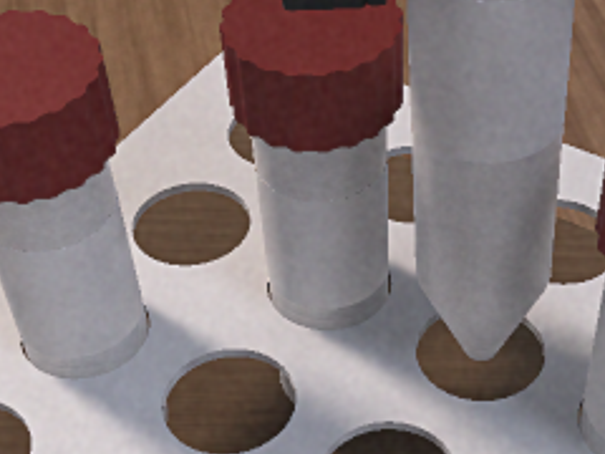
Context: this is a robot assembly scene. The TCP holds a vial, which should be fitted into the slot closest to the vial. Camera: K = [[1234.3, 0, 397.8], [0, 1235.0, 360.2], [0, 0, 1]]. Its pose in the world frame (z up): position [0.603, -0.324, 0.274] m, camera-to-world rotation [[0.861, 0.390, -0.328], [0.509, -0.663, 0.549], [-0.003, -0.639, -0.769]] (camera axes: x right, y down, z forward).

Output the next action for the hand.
Shift the vial 1.0 mm away from the viewer. Then push it straight in.
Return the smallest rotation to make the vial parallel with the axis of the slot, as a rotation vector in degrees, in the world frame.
[0, 2, 0]
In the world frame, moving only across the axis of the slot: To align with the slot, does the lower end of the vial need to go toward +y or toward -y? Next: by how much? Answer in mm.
0.9 mm +y
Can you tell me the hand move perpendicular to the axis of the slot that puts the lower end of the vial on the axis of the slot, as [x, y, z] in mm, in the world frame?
[-0.5, 0.9, 0.0]
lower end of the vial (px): (480, 349)
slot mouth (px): (480, 349)
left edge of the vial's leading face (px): (465, 348)
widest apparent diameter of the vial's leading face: 31 px
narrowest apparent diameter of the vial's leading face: 23 px
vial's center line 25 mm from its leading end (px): (484, 222)
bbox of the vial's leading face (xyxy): [465, 337, 496, 360]
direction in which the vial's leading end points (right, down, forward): [0.03, 0.66, 0.75]
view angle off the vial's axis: 42°
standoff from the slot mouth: 1.4 mm
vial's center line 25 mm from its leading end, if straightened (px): (490, 225)
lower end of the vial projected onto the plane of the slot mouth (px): (480, 355)
